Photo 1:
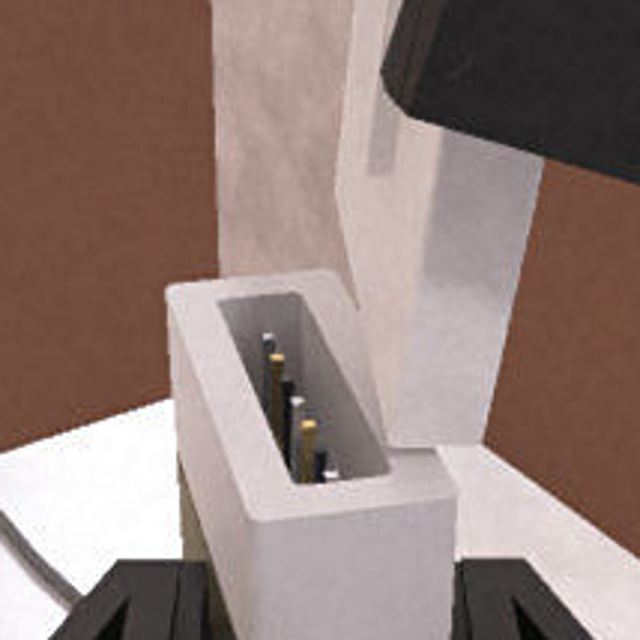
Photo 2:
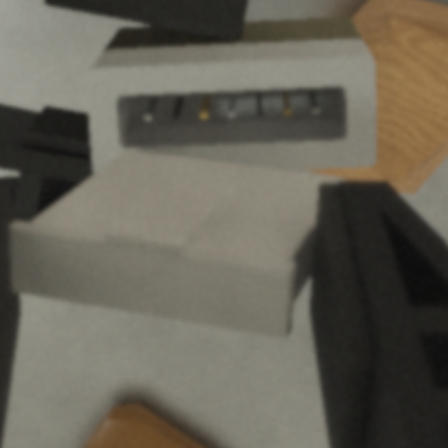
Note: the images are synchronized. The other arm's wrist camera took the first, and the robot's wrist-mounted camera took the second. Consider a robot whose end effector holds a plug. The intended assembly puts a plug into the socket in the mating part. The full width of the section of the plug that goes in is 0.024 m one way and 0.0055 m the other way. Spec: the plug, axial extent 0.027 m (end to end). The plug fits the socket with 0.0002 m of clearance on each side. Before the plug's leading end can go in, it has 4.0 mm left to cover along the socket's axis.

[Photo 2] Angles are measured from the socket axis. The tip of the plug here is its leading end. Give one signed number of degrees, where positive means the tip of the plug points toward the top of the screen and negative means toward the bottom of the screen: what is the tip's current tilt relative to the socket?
2
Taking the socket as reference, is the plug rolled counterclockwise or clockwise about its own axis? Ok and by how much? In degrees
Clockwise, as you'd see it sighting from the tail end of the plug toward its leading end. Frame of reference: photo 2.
5° clockwise
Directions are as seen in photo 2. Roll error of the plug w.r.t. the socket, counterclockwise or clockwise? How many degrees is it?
5° clockwise
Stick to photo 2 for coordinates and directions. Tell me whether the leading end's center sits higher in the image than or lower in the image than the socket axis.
Lower
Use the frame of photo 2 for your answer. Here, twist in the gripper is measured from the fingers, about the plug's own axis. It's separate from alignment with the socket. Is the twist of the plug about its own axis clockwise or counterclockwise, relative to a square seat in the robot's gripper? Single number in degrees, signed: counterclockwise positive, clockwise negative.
-2
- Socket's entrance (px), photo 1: [297, 379]
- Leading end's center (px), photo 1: [402, 310]
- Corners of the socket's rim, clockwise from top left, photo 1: [215, 299], [300, 290], [395, 474], [294, 487]
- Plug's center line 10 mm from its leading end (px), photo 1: [424, 174]
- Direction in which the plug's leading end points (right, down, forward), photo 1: [-0.09, 0.65, 0.75]
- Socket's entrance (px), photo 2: [231, 117]
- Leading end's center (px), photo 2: [231, 187]
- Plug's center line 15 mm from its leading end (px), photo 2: [187, 234]
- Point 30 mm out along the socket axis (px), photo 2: [224, 194]
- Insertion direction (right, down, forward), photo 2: [0.08, -0.26, 0.96]
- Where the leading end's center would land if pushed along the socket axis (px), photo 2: [232, 177]
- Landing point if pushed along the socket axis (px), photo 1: [400, 369]
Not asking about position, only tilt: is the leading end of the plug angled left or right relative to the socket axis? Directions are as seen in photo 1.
Left
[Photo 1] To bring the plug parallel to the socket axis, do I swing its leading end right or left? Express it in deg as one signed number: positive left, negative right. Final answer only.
-5
